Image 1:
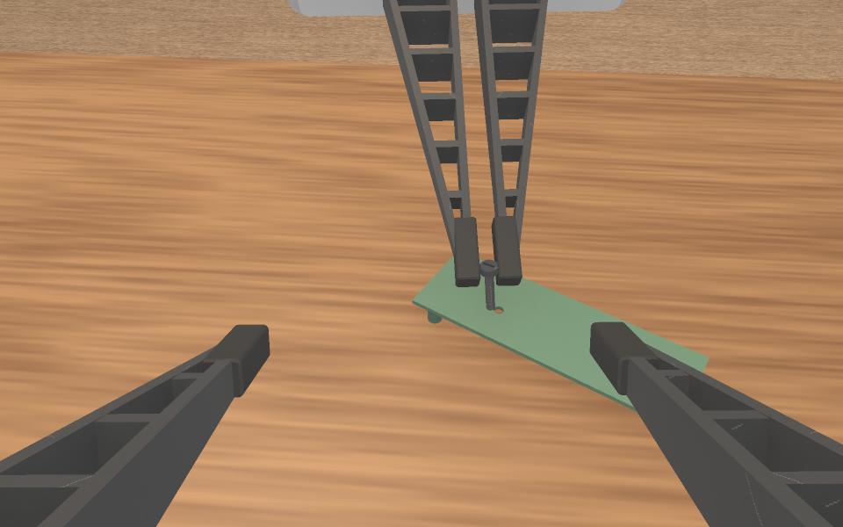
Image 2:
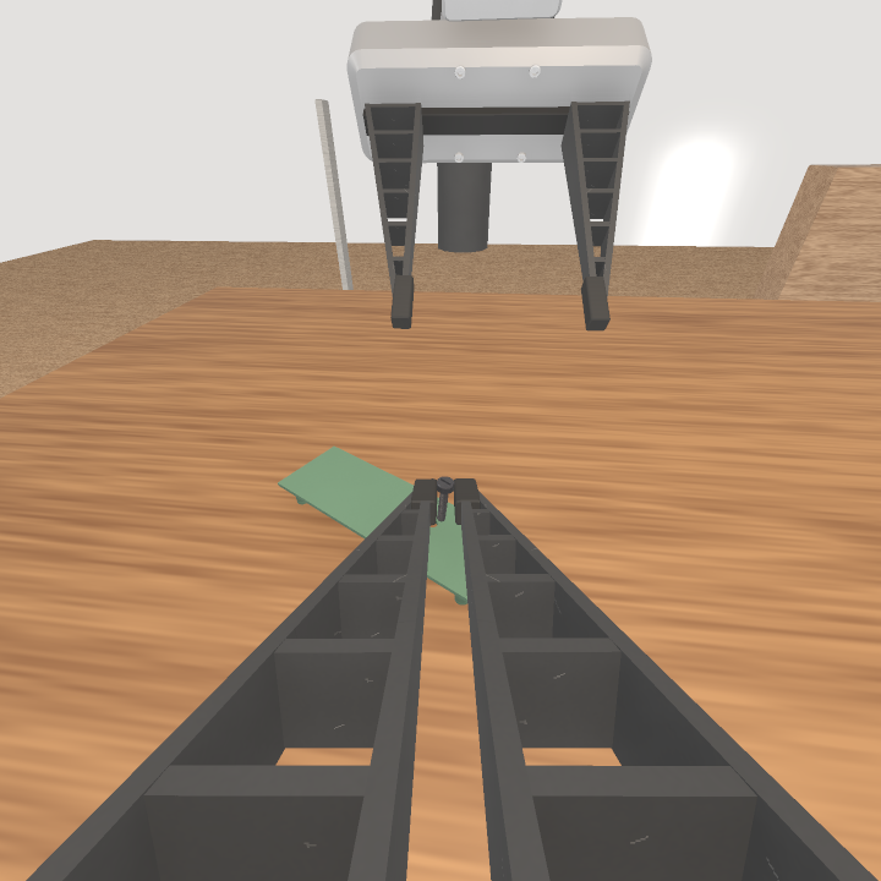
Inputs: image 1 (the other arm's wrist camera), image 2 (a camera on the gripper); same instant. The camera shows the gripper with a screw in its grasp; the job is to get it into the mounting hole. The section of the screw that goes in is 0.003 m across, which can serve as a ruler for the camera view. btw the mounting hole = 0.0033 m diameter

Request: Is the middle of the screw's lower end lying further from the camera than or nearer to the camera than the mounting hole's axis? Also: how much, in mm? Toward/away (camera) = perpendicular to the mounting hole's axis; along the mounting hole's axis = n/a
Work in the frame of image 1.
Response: Nearer, 1.1 mm
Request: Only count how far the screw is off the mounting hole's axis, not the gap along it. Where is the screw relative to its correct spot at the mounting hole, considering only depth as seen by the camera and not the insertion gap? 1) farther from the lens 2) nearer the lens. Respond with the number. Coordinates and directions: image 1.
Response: 2
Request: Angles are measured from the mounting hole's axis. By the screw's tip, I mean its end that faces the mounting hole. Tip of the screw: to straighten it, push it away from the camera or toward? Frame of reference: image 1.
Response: Away
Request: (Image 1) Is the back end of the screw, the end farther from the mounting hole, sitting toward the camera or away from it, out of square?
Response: Away from it
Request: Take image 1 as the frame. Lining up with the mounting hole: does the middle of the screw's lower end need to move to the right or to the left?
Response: Right
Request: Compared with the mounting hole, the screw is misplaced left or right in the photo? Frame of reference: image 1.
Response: Left
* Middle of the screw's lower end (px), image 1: (490, 307)
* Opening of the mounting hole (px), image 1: (498, 310)
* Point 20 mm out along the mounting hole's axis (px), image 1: (503, 265)
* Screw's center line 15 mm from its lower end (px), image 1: (488, 272)
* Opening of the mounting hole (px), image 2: (433, 523)
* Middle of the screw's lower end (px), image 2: (441, 518)
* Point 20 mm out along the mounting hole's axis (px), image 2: (431, 480)
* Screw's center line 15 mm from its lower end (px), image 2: (444, 488)
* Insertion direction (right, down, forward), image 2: [0.01, 0.81, 0.58]
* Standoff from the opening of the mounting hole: 2.0 mm
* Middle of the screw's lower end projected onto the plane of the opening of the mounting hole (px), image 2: (441, 522)
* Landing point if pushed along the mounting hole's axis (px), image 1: (490, 311)
